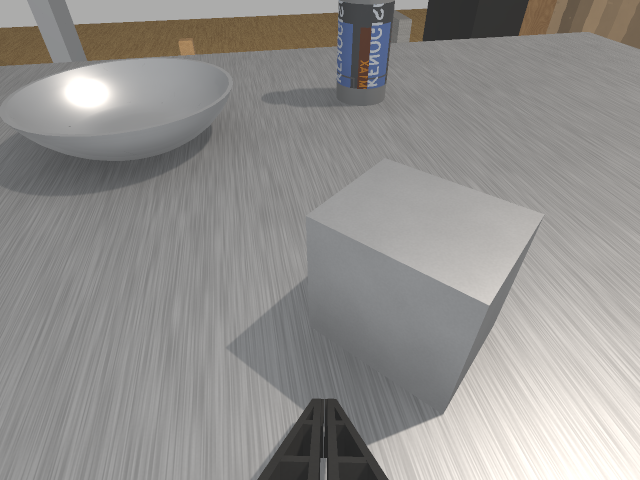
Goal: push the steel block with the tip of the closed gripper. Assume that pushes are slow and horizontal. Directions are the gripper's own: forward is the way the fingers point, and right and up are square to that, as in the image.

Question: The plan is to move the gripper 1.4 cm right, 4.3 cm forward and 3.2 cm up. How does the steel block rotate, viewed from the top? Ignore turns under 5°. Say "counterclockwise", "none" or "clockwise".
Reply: clockwise
